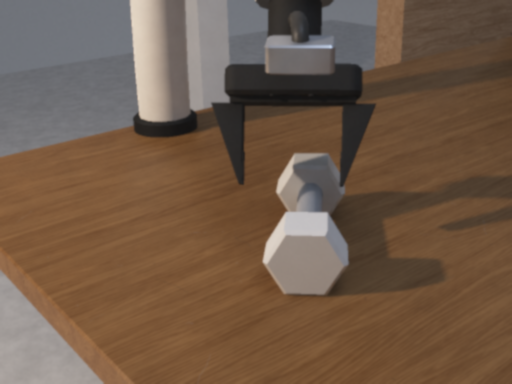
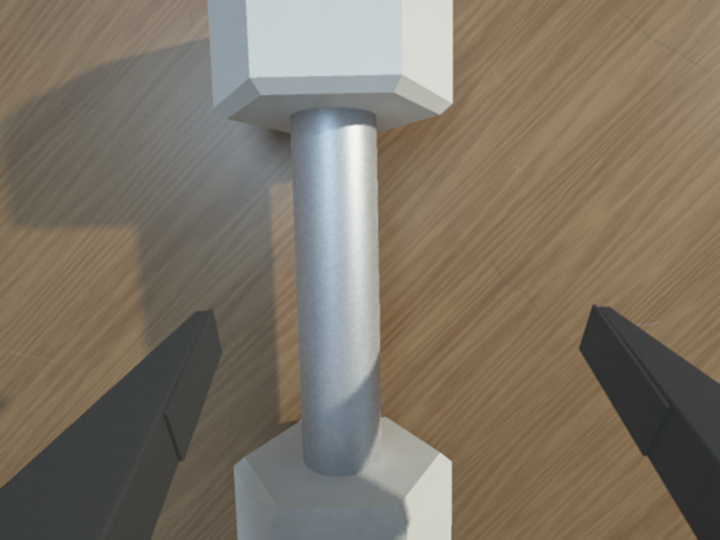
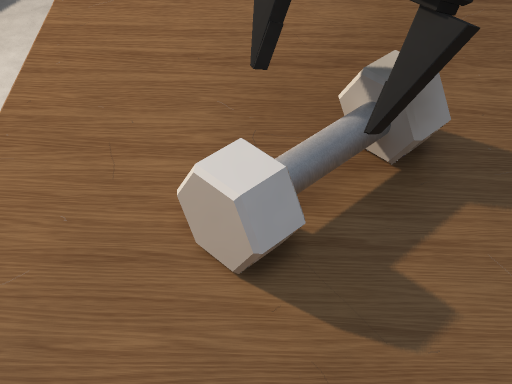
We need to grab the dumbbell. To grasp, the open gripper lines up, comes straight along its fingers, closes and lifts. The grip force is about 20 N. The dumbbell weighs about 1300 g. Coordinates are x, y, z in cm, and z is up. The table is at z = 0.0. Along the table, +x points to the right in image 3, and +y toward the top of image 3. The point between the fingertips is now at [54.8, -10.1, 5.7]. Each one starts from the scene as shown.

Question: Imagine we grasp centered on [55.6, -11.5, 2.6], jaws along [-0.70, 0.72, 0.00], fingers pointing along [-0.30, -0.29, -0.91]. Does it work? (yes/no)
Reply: yes

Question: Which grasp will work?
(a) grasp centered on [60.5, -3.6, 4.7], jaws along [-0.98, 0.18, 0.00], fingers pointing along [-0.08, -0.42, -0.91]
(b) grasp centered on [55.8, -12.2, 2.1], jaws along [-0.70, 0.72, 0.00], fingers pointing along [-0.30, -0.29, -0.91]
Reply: (b)

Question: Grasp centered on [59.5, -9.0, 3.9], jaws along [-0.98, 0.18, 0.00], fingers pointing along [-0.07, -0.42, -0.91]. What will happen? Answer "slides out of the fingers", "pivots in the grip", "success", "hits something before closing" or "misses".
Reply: slides out of the fingers

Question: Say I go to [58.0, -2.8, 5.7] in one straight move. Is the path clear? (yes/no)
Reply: no

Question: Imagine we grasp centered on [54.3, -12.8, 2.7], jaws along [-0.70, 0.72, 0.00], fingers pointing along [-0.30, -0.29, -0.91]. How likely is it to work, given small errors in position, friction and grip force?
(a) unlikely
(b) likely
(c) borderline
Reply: c

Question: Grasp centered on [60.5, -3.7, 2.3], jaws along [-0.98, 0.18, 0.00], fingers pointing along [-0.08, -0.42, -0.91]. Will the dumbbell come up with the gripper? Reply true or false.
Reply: false

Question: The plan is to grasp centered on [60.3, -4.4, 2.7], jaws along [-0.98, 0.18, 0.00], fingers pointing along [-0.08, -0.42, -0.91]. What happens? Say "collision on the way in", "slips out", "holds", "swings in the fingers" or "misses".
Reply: slips out

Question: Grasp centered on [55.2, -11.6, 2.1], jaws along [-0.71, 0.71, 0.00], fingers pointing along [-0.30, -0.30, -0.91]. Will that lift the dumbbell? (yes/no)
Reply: yes

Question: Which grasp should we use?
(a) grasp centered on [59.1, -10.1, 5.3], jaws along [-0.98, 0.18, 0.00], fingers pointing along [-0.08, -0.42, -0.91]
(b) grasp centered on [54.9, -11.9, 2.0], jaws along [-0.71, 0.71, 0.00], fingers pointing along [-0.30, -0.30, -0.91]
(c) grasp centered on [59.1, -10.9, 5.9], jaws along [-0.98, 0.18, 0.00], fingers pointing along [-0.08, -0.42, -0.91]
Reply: (b)

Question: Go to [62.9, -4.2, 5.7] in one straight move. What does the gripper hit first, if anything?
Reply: Nothing
